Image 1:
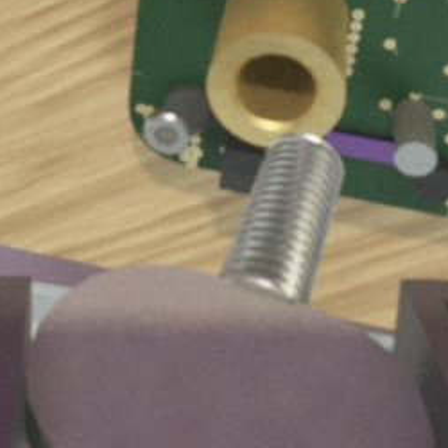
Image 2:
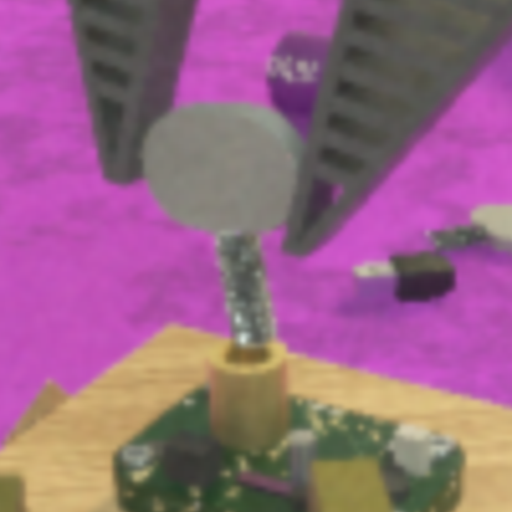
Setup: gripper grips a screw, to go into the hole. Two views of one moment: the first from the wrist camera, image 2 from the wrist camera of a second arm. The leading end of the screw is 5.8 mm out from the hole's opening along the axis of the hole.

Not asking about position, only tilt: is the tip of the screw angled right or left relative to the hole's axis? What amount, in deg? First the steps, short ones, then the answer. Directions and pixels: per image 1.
Tip at (304, 163)
30 mm back along its center line: (226, 403)
If it were straight, that would be at (282, 412)
The difference has a component of 57.4 px left
At about 13.6 px/mm, that's 57.4 / 13.6 = 4.2 mm
Its rear end leans asin(4.2 / 30) = 8° that way, so its tip points right
Final answer: Right, 8 degrees
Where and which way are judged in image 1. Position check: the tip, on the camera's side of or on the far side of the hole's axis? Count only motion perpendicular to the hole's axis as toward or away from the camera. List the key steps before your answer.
Image 1: tip at (304, 163), hole at (275, 91)
Image 2: tip at (255, 337), hole at (247, 353)
Let g be the gap along the axis, d the offset away from image 1's camera, and s the offset to the right in image 1
s ≈ 3.8 mm
In image 1 it looks 6.5 mm out along the axis: 0.56 g + 0.83 d - 0.03 s = 6.5
In image 2 it looks 2.6 mm out along the axis: 0.88 g - 0.41 d - 0.22 s = 2.6
Solving: g = 5.8 mm, d = 4.1 mm
Final answer: Far side
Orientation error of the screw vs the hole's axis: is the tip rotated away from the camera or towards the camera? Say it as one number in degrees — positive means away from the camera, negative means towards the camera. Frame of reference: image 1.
-1
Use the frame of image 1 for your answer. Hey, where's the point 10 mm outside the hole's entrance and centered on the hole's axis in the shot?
(266, 150)
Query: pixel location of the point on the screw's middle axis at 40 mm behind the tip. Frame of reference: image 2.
(215, 116)
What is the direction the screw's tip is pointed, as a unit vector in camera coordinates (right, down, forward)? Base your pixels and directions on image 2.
[0.16, 0.88, 0.45]
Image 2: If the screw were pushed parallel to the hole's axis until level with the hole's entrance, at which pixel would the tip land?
(255, 367)
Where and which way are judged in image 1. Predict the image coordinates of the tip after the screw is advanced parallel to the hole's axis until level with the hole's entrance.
(308, 129)
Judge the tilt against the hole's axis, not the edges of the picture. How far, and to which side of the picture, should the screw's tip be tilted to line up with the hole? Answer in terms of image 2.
8° to the left
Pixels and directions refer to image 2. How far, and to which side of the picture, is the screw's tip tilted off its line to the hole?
8° to the right
